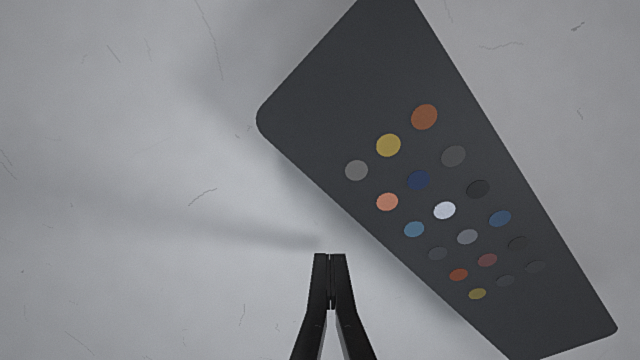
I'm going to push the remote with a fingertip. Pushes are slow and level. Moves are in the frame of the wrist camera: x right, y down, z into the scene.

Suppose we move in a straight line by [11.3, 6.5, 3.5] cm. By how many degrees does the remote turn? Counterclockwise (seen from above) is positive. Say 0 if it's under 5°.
0

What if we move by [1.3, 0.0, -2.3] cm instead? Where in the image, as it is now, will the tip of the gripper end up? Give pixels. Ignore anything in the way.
[366, 281]

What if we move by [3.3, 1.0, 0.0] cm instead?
[402, 282]
